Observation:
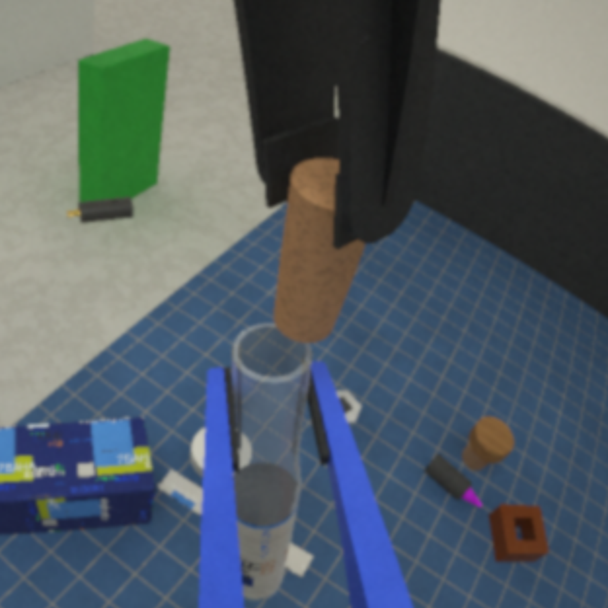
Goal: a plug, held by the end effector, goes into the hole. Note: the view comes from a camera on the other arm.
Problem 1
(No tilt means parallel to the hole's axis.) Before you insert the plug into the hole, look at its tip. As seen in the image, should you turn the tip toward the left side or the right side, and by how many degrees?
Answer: The right side, 6 degrees

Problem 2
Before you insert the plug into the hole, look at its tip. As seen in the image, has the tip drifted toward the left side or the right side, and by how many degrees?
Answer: The left side, 6 degrees

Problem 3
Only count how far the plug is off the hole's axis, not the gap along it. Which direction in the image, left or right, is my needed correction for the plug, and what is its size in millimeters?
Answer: Left, 7.3 mm

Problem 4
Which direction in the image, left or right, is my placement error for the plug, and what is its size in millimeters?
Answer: Right, 7.3 mm

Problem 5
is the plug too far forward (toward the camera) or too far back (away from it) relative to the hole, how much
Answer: too far back, 3.6 mm

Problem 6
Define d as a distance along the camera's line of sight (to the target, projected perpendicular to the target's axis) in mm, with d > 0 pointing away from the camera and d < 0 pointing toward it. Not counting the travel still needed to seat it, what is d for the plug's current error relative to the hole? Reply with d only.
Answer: 3.6

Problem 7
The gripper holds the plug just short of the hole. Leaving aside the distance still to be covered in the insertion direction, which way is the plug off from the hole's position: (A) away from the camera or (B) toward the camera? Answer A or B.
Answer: A

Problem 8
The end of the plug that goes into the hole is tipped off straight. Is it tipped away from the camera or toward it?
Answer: away

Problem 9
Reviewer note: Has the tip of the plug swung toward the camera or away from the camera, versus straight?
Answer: The tip has swung 4° away from the camera.

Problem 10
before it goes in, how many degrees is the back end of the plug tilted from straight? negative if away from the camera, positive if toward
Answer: +4°
